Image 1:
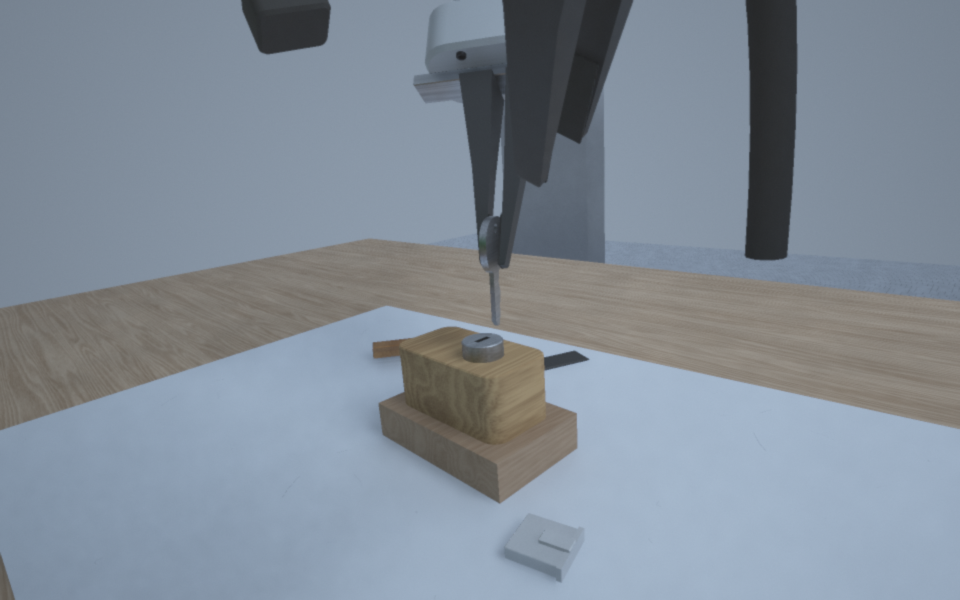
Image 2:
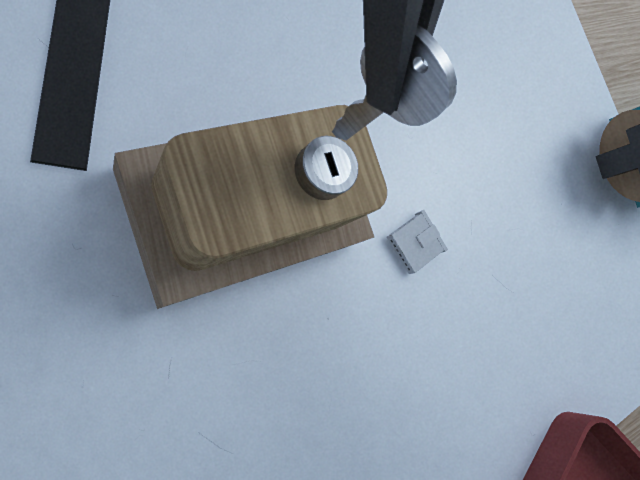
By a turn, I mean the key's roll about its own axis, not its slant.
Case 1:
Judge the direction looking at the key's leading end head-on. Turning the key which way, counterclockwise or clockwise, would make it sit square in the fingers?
clockwise
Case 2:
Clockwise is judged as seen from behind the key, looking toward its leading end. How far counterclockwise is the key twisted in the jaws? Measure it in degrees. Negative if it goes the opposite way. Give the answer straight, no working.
-6
